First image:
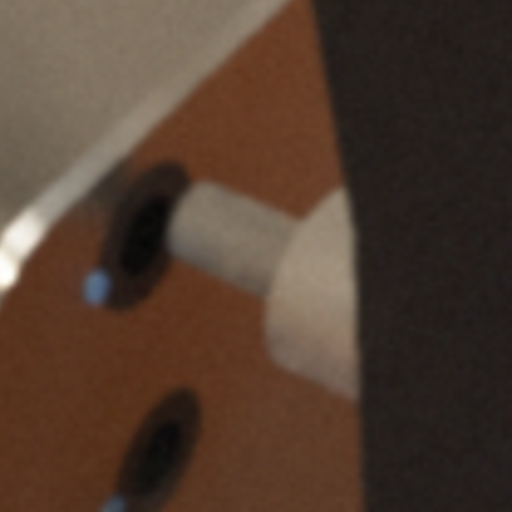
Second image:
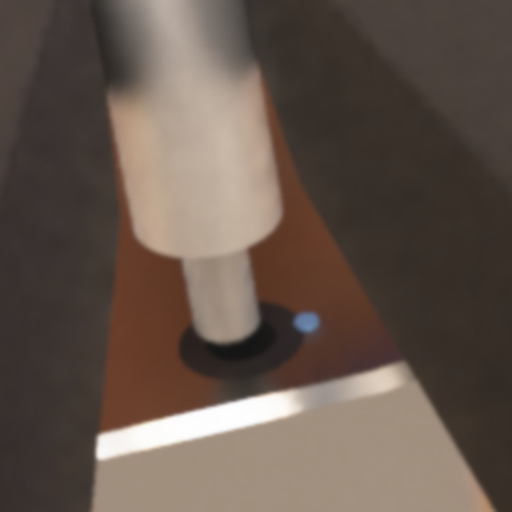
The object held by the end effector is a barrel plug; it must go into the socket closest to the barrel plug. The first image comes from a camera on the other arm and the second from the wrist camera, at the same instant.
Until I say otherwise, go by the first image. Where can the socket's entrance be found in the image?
(144, 236)

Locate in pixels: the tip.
(184, 216)

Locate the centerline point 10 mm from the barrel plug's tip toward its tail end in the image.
(308, 271)

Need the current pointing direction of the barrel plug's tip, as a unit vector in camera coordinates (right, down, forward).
[-0.85, -0.35, 0.40]

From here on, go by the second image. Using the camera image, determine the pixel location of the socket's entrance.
(241, 339)

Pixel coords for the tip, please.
(228, 330)

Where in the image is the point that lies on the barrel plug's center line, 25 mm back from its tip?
(179, 63)

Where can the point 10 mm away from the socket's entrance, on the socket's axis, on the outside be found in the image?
(217, 237)

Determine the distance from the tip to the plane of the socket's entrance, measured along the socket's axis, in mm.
3 mm

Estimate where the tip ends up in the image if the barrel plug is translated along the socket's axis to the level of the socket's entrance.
(234, 357)

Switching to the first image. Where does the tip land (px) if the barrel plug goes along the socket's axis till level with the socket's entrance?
(151, 202)

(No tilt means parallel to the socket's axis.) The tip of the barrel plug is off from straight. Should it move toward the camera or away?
toward

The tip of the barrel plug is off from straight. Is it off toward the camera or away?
away

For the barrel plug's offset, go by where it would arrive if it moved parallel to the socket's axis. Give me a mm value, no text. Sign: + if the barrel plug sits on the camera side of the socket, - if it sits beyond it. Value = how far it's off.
1

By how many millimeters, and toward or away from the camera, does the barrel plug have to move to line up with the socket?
1 mm away from the camera.

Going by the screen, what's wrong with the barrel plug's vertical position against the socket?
It's high

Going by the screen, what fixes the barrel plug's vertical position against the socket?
Bring it lower

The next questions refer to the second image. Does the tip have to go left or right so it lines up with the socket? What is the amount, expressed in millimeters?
Right, 1 mm
